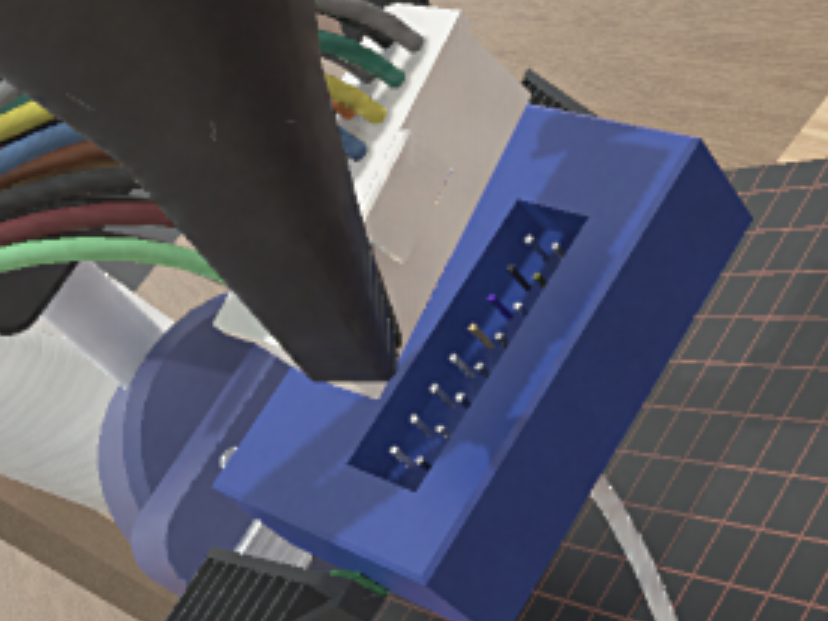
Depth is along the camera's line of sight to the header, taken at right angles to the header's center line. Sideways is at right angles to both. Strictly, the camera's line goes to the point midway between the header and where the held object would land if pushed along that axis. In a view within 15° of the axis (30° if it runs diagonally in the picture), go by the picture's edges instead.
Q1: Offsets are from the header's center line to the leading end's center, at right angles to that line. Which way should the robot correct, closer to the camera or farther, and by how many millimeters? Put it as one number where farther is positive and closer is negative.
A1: -1.7 mm
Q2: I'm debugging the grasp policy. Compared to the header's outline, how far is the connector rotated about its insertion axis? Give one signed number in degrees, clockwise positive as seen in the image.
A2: -2°
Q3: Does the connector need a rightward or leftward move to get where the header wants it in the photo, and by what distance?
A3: Leftward, 4.0 mm
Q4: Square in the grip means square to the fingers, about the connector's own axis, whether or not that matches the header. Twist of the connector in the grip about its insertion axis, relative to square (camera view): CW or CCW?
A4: CW
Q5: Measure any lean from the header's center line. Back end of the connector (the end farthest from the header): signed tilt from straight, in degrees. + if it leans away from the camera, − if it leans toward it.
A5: -2°
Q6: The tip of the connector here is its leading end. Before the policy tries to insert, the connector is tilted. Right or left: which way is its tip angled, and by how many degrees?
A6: Right, 6 degrees
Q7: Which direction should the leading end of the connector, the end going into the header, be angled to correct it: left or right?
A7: left
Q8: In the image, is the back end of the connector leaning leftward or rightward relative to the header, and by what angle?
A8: Leftward, 6°
